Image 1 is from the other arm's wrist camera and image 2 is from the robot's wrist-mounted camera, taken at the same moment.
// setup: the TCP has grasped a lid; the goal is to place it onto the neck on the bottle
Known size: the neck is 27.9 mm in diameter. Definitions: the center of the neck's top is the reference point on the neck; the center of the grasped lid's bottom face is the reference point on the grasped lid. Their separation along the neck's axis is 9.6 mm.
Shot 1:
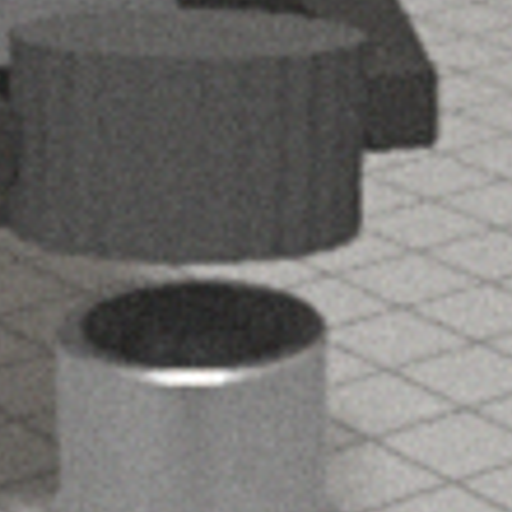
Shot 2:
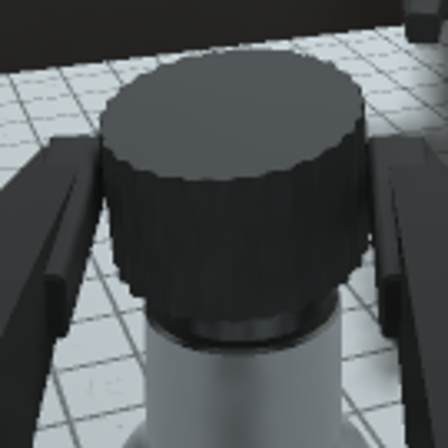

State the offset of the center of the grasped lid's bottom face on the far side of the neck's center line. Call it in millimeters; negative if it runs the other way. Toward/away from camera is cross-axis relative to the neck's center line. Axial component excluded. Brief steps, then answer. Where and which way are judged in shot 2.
Shot 2: lower end at x=243, y=237, neck at x=243, y=296
Shot 1: lower end at x=184, y=228, neck at x=192, y=323
Let g be the gap along the axis, d the offset away from shot 2's camera, and s the offset to the right in shot 2
s ≈ 0.0 mm
In shot 2 it looks 7.5 mm out along the axis: 0.88 g + 0.48 d = 7.5
In shot 1 it looks 9.6 mm out along the axis: 0.93 g - 0.36 d - 0.11 s = 9.6
Solving: g = 9.6 mm, d = -1.9 mm
=> -1.9
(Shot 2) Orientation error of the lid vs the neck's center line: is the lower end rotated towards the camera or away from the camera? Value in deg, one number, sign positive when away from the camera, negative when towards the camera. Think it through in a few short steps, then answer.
If it were straight, the lid would be seen about 64° from end-on
It's seen about 56° from end-on
Its upper end leans 64 - 56 = 8° towards the camera, so its lower end points away from the camera
=> 8
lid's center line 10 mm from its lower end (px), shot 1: x=186, y=129
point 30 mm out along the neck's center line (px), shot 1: x=189, y=37
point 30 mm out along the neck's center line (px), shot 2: x=241, y=89
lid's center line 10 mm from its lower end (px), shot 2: x=237, y=173
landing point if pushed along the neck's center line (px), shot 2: x=243, y=303
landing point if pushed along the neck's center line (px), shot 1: x=185, y=316
